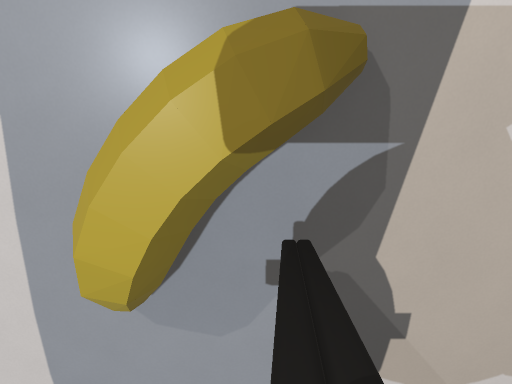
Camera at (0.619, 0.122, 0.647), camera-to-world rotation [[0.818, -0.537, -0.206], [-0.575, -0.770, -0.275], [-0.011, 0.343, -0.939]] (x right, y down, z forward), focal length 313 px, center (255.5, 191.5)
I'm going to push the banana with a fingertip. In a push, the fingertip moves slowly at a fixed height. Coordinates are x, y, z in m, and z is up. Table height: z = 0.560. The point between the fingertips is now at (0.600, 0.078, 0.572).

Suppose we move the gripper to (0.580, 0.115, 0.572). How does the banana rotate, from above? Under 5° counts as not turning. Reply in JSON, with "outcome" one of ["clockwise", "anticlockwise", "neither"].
{"outcome": "clockwise"}
